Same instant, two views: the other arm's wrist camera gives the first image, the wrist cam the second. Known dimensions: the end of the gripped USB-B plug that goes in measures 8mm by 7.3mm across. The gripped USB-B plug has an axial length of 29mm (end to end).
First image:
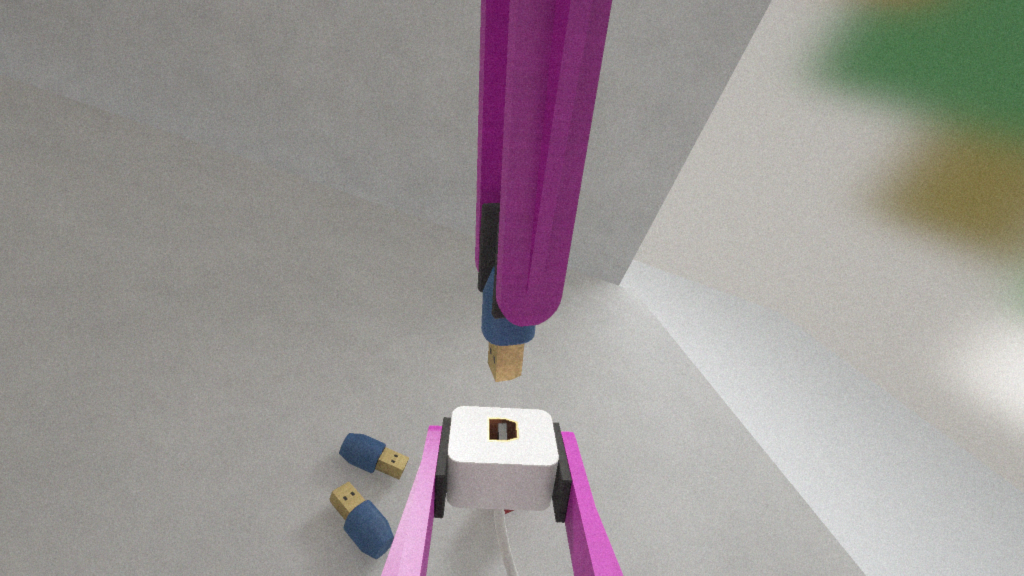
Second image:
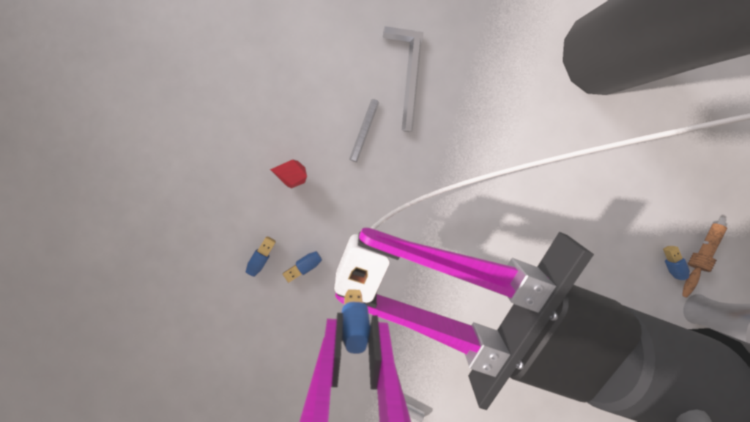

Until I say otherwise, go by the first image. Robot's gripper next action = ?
Swing the gripped USB-B plug's back end 3 degrees away from the camera, pivoting on its tip. Turn it 15 degrees clockwise, as seen from its back end. Shift the gripped USB-B plug 1 mm right and 3 mm toward the camera. Then guide it straight in.
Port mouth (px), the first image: (502, 429)
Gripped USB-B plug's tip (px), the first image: (504, 371)
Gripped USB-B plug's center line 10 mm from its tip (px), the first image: (507, 339)
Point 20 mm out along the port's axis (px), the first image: (509, 368)
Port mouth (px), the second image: (359, 275)
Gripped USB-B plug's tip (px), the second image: (353, 295)
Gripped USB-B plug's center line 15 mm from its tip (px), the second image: (354, 318)
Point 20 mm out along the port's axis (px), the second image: (359, 299)
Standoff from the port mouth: 17 mm
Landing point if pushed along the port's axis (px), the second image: (353, 274)
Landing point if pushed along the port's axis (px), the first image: (499, 422)
